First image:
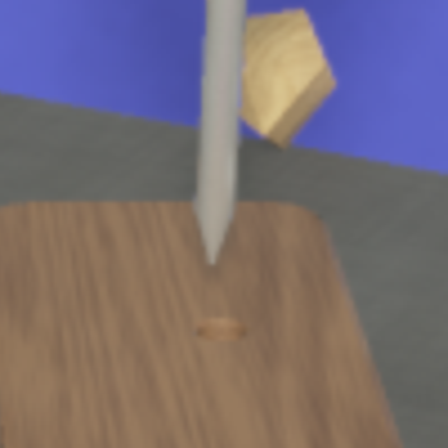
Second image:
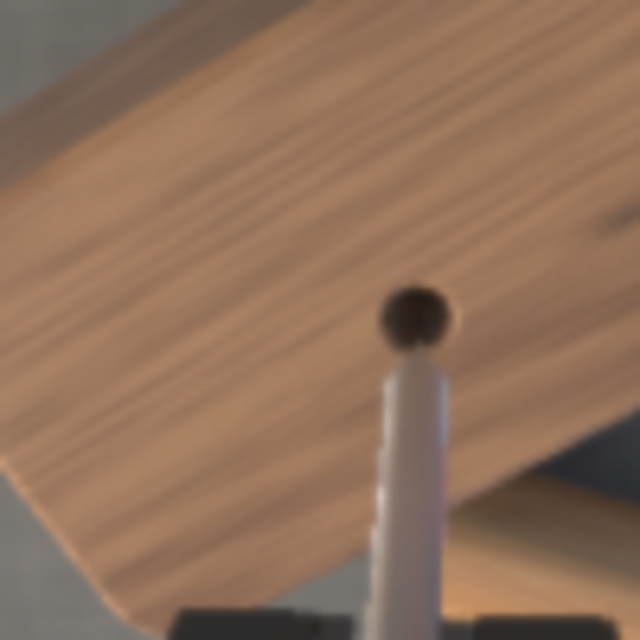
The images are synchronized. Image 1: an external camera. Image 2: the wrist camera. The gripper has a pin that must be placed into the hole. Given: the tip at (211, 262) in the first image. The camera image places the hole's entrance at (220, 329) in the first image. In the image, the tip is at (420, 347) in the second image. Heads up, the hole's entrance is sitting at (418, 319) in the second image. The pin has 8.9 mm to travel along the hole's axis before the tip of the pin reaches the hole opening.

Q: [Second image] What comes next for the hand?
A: Tilt the pin's tail end 2° towards the camera, pivoting on its tip. Shift the pin 1.5 mm away from the camera. Then slide it straight in.
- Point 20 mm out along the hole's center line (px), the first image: (224, 184)
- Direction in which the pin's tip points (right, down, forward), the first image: [0.01, 0.93, 0.36]
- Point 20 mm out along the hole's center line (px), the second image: (418, 422)
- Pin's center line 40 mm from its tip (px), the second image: (404, 615)
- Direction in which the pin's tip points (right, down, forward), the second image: [0.04, -0.52, 0.85]
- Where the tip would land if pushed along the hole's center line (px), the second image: (420, 304)
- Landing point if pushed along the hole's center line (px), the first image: (209, 327)
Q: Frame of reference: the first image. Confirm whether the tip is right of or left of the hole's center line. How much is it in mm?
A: Left, 1.3 mm
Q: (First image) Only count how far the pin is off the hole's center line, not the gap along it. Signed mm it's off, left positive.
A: 1.3 mm
